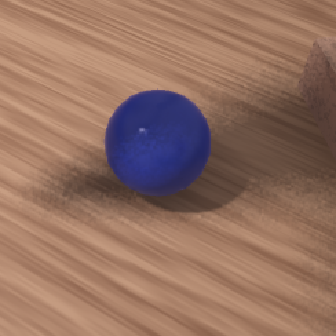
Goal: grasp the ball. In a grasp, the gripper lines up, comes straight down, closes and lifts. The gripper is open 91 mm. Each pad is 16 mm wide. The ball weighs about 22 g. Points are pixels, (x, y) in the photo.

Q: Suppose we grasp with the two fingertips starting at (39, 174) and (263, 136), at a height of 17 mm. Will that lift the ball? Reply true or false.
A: true
